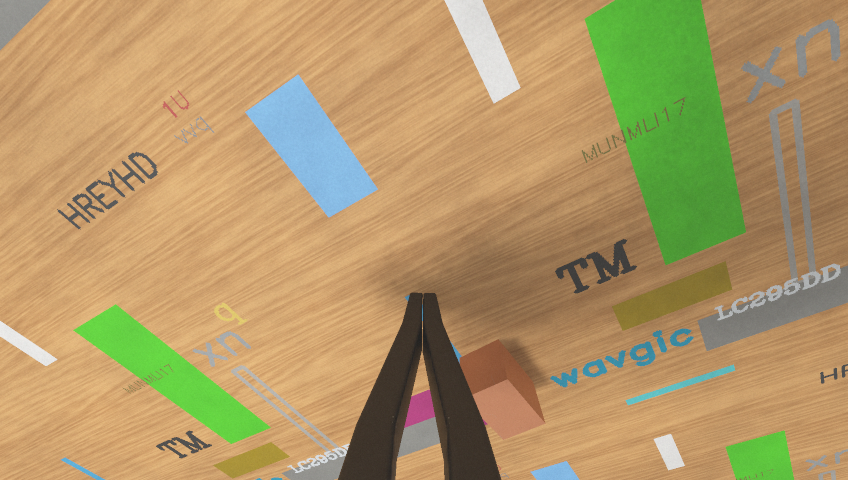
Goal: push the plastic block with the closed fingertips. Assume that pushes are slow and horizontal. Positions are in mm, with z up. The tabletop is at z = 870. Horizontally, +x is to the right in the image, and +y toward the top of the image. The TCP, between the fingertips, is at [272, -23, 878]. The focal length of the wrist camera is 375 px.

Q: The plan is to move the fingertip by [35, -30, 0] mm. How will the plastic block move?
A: It slides, and turns clockwise by about 30° (seen from above).

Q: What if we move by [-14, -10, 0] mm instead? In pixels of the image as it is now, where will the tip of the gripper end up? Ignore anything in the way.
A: [387, 327]
